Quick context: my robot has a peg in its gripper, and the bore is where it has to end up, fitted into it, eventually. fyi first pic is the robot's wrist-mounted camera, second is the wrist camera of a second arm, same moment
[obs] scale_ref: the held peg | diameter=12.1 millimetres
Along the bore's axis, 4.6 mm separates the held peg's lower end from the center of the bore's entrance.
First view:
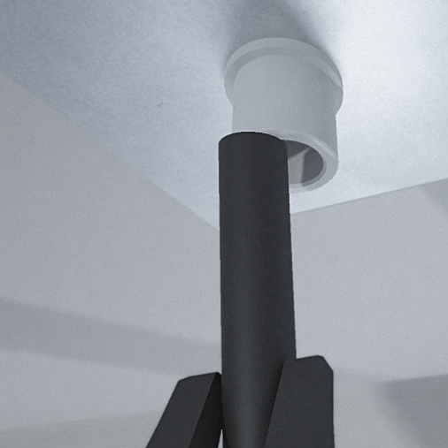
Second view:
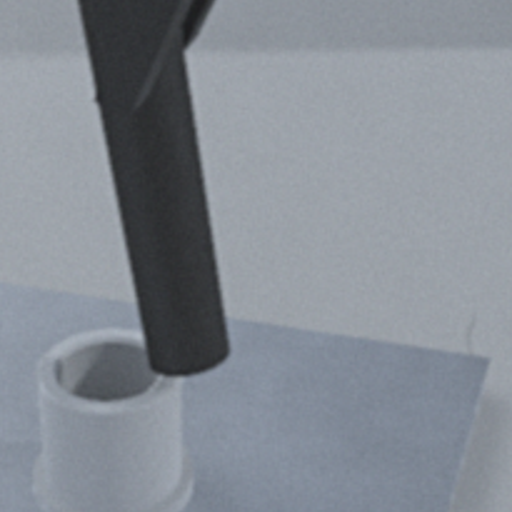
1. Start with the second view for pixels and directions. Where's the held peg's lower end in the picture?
(189, 356)
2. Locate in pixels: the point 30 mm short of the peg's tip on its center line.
(154, 157)
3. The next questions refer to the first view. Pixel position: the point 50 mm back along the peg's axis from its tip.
(261, 427)
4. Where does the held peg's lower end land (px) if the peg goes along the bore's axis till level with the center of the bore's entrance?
(254, 128)
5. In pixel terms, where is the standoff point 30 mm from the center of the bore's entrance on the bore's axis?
(286, 296)
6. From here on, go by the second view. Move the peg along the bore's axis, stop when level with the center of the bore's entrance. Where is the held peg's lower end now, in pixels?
(188, 382)
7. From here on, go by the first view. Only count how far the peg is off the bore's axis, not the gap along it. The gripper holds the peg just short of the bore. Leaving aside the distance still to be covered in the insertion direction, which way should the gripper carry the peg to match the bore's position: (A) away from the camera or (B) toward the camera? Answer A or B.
A
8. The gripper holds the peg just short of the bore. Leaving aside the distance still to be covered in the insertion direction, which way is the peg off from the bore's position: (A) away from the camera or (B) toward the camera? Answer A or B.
B
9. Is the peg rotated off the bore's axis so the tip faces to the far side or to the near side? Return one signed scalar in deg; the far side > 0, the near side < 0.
-11
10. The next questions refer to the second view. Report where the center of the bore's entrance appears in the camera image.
(108, 368)
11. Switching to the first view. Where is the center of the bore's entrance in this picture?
(285, 165)
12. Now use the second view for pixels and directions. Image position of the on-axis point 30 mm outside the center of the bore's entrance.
(101, 184)
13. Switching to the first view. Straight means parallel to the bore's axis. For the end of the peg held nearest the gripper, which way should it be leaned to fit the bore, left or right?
left
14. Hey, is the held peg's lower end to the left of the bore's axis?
yes
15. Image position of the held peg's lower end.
(253, 147)
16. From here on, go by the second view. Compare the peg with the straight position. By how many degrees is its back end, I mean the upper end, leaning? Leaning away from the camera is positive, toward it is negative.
+7°
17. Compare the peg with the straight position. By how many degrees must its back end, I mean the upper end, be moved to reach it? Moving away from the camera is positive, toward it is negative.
-7°
